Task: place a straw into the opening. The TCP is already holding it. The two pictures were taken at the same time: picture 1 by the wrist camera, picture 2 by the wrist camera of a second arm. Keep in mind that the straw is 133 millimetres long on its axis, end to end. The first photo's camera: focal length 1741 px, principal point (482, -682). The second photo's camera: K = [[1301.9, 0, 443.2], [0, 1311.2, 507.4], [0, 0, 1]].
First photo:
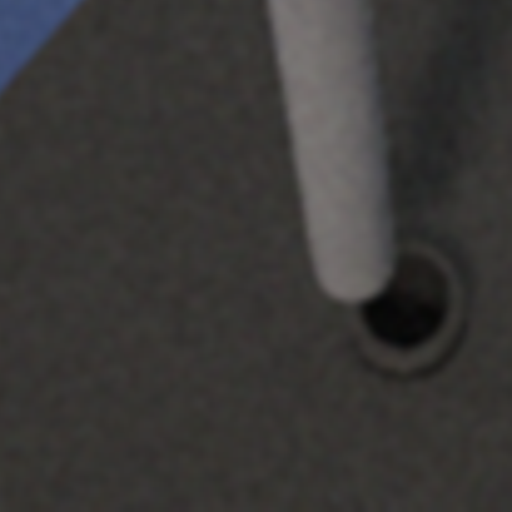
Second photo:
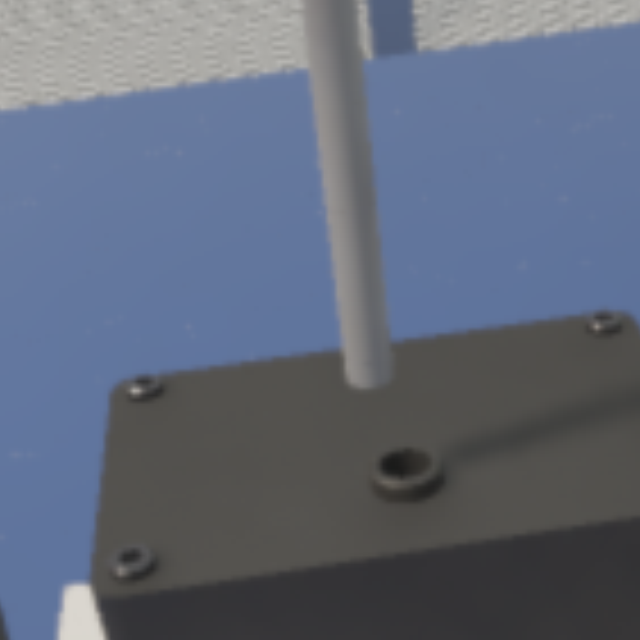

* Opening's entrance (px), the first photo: (405, 299)
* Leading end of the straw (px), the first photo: (354, 257)
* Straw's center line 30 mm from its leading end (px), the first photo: (328, 61)
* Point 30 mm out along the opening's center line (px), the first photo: (380, 125)
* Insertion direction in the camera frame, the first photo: [0.03, 0.76, 0.65]
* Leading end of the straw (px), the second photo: (370, 376)
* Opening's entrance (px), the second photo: (405, 463)
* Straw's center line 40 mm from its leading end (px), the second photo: (335, 56)
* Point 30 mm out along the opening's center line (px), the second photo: (382, 250)
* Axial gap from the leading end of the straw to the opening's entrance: 12.8 mm
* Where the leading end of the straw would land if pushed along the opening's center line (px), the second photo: (380, 461)
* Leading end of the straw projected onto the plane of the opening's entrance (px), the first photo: (366, 324)

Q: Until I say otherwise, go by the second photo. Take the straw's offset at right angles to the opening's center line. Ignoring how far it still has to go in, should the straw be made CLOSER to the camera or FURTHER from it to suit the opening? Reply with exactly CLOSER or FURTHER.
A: CLOSER

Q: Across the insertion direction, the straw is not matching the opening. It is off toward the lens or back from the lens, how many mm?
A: Back from the lens, 1.3 mm.

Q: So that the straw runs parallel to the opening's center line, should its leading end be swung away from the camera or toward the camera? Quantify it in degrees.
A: Toward, 1 degree
